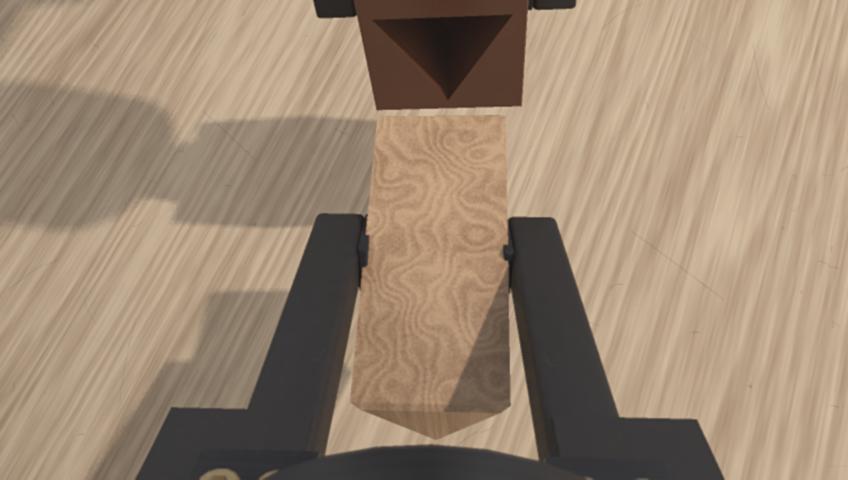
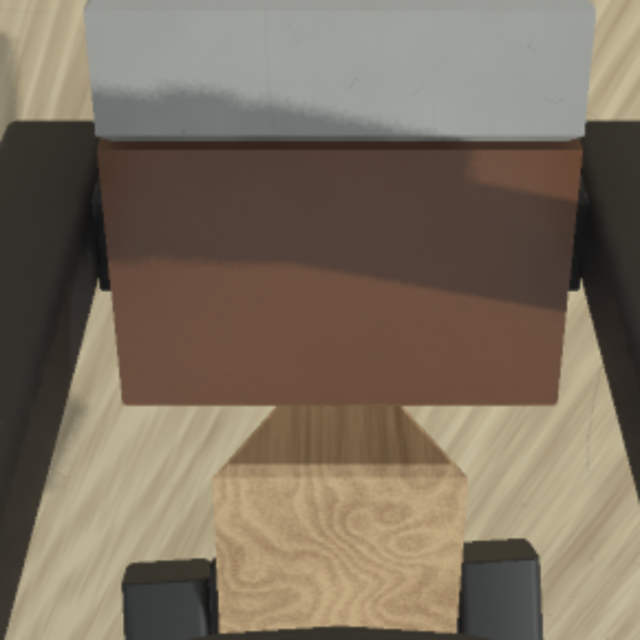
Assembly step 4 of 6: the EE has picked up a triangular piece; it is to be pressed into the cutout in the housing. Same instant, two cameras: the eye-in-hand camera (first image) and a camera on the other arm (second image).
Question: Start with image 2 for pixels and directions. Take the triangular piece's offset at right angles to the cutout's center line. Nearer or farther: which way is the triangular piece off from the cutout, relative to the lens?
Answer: Farther

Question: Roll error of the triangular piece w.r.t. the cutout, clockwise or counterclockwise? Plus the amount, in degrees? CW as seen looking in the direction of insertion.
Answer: 1° clockwise

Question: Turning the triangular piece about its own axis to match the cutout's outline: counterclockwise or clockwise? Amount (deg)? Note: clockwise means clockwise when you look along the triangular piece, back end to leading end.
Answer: 1° counterclockwise

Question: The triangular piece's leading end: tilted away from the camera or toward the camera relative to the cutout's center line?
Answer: toward

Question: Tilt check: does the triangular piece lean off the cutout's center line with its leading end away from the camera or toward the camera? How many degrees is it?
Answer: 2° toward
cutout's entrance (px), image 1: x=444, y=47
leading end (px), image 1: x=442, y=135
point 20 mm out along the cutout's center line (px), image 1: x=442, y=100
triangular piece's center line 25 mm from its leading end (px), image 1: x=439, y=213
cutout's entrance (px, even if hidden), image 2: x=339, y=265
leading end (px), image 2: x=339, y=420
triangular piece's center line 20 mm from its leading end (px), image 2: x=338, y=524
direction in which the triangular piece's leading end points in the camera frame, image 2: [0.01, -0.83, -0.56]
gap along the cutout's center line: 29 mm
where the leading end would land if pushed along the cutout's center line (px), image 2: x=339, y=244
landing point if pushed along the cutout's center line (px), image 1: x=444, y=58

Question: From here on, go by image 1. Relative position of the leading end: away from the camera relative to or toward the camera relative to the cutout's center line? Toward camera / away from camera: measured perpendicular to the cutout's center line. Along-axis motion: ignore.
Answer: away
